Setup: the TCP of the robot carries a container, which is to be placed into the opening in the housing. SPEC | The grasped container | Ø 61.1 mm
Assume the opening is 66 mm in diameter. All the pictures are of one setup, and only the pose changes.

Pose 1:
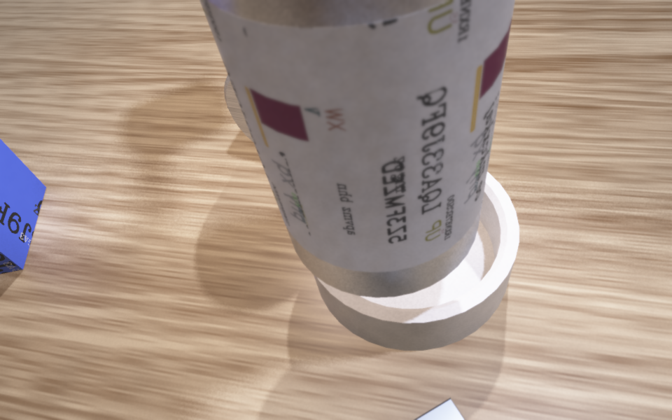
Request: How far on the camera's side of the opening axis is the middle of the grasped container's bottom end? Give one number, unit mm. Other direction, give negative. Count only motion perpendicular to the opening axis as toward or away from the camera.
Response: 10

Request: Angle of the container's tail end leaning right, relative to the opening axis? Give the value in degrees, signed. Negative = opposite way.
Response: 0.0

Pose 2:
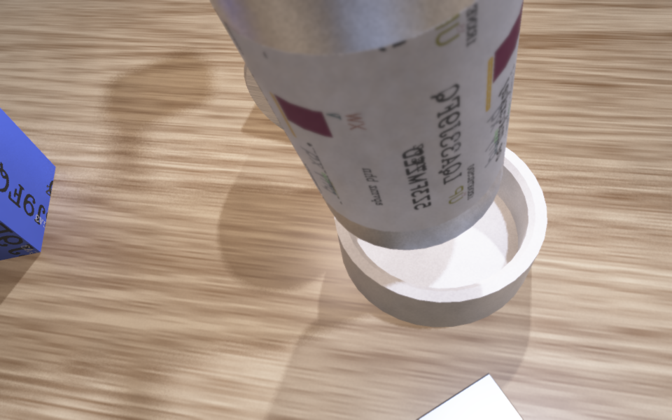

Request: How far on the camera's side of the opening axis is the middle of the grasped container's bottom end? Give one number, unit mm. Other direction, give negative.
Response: 0

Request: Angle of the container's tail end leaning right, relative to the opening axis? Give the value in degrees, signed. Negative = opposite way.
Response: -6.4

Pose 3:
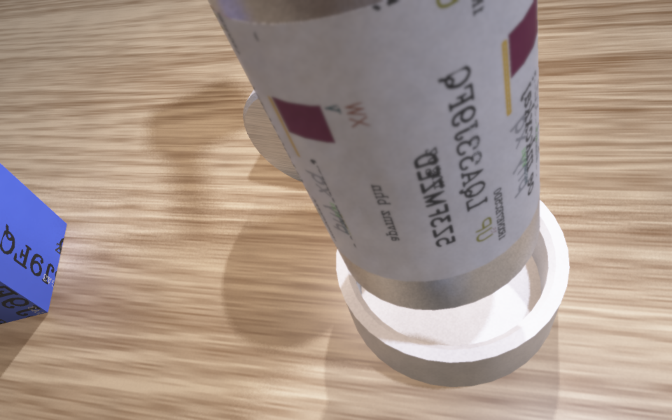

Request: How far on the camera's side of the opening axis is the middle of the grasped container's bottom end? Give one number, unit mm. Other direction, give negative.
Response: 2

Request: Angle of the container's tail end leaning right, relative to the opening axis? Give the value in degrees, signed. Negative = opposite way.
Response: -6.7

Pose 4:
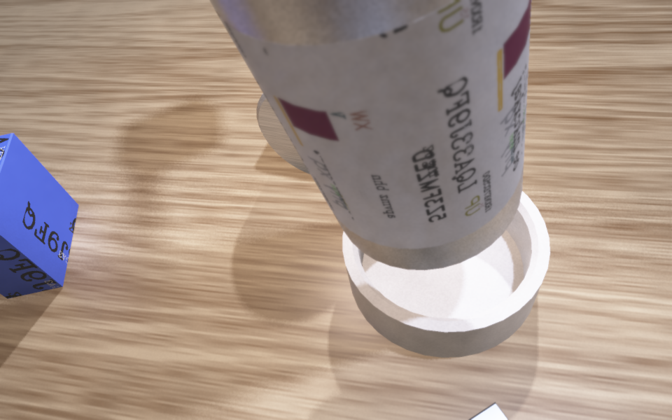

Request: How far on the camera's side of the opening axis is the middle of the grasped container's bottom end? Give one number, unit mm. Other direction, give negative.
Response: 3

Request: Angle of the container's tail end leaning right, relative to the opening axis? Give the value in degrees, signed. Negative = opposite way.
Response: -7.6
